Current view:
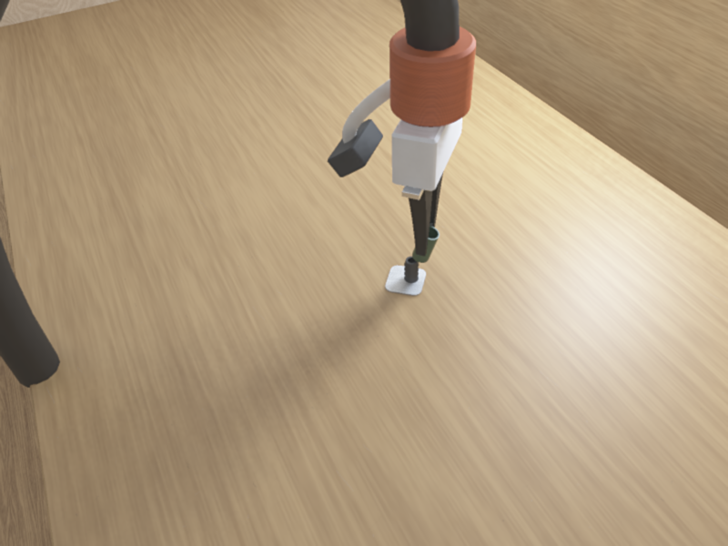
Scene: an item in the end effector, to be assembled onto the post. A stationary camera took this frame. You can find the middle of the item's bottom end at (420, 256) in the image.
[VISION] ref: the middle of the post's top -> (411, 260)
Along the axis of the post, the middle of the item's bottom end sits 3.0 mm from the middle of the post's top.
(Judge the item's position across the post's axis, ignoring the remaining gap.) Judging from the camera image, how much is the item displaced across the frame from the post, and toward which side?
9.9 mm toward the right
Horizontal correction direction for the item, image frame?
left
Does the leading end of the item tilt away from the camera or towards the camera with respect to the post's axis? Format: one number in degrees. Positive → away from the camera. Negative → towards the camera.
+5
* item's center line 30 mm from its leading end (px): (428, 238)
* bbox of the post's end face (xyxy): [405, 256, 417, 264]
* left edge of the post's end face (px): (405, 260)
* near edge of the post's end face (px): (411, 264)
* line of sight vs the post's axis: 46 degrees
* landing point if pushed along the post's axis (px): (420, 258)
